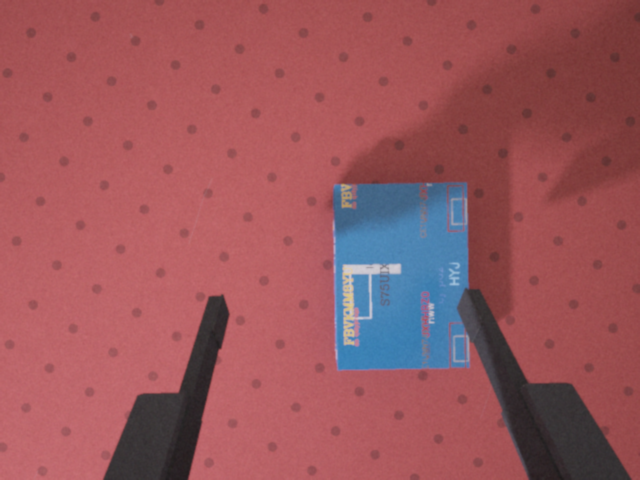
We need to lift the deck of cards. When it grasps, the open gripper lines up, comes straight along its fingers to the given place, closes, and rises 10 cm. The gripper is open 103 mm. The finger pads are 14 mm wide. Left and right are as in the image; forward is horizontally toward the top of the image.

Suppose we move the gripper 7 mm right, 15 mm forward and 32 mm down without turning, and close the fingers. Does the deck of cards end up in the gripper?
No.
